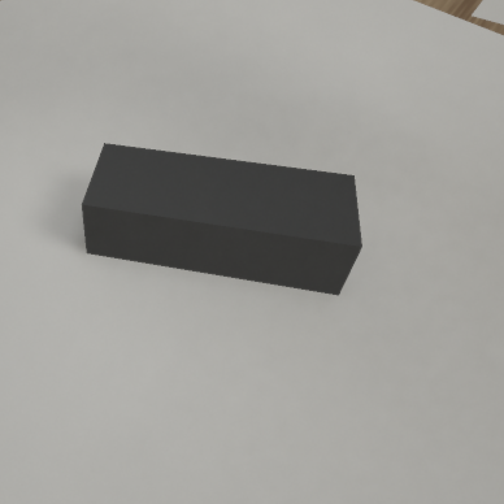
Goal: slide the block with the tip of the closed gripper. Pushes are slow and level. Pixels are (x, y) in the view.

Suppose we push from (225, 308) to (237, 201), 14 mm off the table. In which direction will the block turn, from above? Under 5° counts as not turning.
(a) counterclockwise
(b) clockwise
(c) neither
a
